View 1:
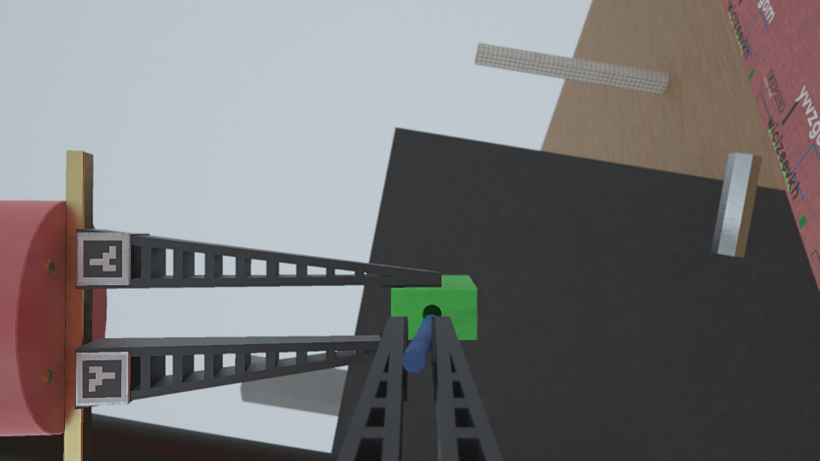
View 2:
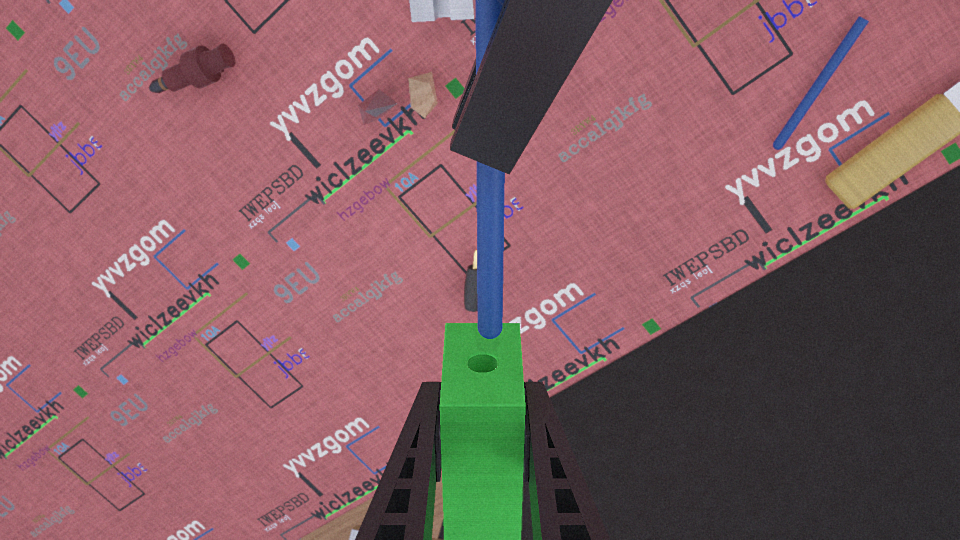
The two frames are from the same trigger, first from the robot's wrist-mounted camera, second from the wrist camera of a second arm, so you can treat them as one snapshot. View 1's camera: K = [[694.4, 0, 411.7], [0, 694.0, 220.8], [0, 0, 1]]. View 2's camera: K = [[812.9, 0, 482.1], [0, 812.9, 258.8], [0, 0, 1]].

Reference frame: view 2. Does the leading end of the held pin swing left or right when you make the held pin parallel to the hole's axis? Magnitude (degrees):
Left, 0.1°
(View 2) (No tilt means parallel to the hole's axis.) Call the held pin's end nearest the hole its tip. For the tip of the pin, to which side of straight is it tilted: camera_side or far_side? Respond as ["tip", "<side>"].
["tip", "far_side"]
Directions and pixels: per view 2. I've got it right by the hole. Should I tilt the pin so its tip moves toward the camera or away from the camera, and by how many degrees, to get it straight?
Tip toward the camera, 2.4°
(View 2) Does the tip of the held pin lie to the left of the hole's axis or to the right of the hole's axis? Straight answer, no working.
Right
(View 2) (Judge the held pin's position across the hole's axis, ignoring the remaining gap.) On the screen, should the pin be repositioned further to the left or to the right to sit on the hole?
It should be repositioned further to the left.
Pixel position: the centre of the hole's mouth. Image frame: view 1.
[432, 314]
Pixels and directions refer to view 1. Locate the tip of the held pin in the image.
[431, 321]
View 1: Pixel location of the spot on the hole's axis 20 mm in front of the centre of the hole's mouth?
[431, 321]
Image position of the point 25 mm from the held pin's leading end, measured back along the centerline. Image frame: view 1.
[426, 332]
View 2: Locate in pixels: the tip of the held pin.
[489, 336]
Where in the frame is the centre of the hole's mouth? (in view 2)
[482, 362]
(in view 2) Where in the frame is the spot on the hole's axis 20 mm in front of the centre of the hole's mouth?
[482, 282]
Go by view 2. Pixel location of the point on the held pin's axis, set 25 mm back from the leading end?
[490, 234]
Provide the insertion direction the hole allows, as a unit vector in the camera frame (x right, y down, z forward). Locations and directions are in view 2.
[0.00, 0.86, 0.51]
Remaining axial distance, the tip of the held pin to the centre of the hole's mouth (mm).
6.8 mm
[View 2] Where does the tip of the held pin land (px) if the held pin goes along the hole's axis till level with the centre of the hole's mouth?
[489, 362]
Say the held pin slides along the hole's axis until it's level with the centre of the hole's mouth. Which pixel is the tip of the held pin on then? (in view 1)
[432, 319]
